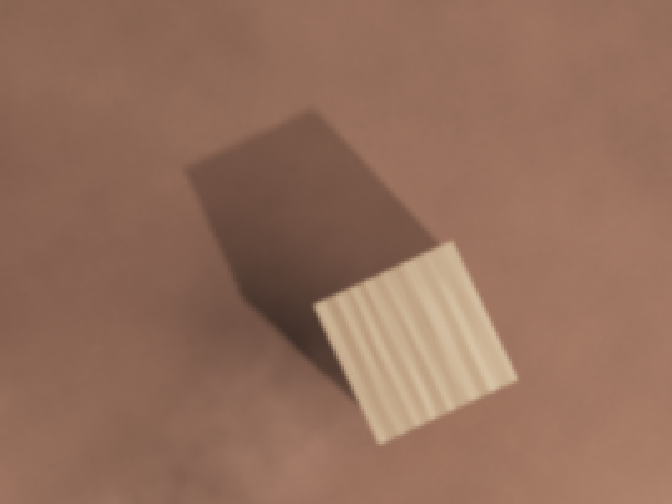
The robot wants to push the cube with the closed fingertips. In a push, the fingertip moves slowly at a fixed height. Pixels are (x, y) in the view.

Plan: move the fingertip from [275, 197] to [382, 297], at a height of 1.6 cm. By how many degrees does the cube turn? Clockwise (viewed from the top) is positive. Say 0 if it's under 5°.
0
